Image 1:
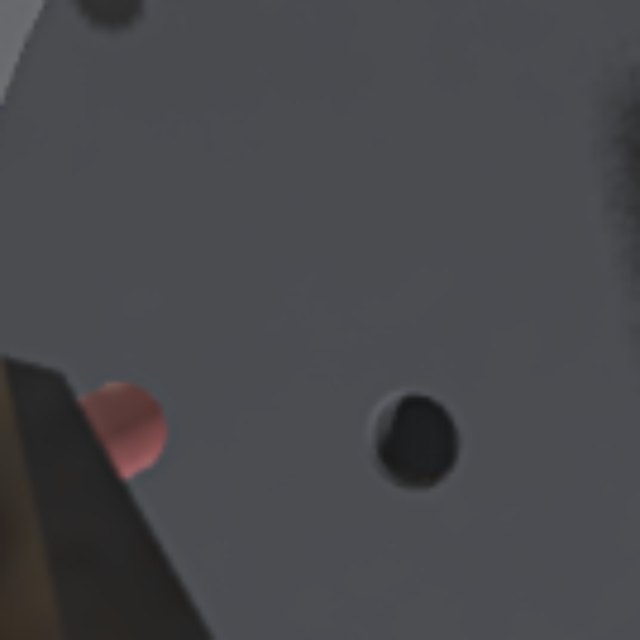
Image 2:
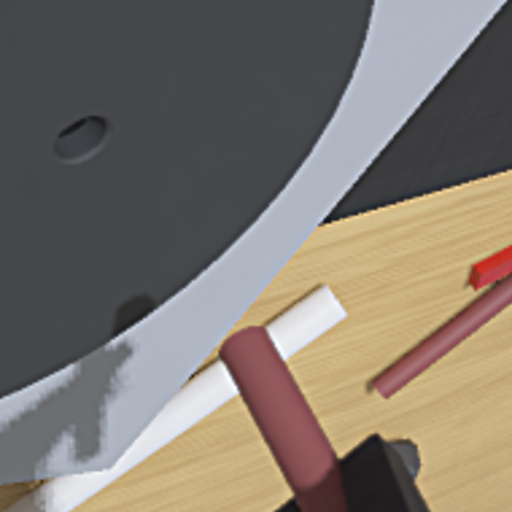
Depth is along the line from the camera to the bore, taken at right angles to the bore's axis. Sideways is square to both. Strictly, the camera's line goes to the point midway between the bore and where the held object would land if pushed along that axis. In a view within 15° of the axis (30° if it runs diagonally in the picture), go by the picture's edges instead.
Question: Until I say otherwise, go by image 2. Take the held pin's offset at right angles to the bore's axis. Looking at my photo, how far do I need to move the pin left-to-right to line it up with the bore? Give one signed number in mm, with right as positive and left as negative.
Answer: -3.3 mm

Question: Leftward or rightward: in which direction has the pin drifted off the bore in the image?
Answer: Rightward

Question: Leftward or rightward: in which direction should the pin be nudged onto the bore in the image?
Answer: Leftward

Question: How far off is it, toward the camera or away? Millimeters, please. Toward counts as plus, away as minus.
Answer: -12.9 mm

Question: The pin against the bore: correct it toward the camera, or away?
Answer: toward the camera

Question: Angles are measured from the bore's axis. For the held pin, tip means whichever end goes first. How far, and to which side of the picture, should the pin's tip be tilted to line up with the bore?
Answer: 4.0° to the left

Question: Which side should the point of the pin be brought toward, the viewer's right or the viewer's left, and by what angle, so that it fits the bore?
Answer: The viewer's left, 4.0°

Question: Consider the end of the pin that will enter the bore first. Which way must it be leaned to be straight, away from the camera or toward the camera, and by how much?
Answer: Toward the camera, 4.9°

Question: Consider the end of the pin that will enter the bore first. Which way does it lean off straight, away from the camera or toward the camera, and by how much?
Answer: Away from the camera, 4.9°
